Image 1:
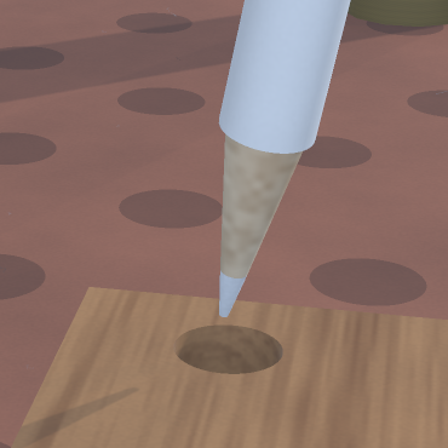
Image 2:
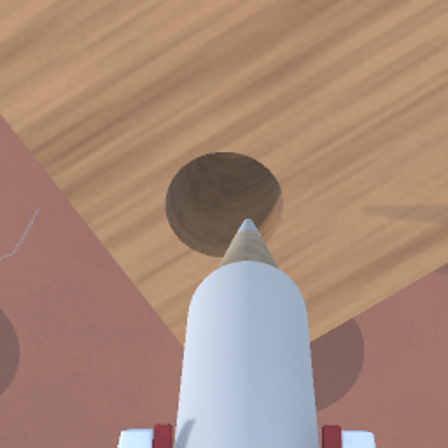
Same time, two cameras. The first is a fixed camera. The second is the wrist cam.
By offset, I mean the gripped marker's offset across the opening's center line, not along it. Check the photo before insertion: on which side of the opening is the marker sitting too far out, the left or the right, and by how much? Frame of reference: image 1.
The left, 0.9 mm

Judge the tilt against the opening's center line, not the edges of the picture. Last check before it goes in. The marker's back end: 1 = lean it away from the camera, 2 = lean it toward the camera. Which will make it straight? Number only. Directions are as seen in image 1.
1

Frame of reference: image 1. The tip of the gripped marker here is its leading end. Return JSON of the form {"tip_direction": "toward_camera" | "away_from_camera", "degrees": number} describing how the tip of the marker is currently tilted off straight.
{"tip_direction": "away_from_camera", "degrees": 8}

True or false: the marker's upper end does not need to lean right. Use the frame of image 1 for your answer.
true

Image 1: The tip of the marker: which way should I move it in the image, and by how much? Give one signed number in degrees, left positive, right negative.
-9°

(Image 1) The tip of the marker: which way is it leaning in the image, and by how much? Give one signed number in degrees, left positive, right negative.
9°

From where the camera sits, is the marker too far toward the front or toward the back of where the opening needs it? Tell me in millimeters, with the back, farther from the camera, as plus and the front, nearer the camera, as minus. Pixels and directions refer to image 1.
-3.4 mm

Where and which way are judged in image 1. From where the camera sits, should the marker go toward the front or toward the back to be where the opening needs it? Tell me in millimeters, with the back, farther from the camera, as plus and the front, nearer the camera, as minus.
+3.4 mm
